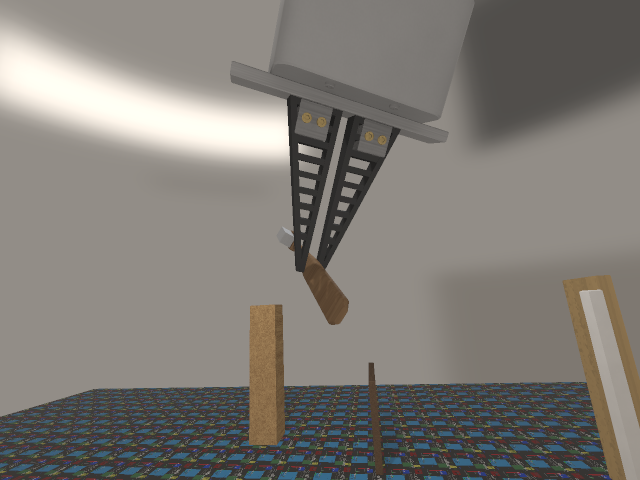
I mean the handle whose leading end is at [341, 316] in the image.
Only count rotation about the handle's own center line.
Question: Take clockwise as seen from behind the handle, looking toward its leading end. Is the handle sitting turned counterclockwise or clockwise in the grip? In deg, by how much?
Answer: counterclockwise, 19 degrees
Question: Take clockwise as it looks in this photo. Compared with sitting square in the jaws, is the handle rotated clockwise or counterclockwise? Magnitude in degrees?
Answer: clockwise, 19 degrees
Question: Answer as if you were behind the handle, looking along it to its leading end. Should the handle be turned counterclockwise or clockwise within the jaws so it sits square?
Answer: clockwise
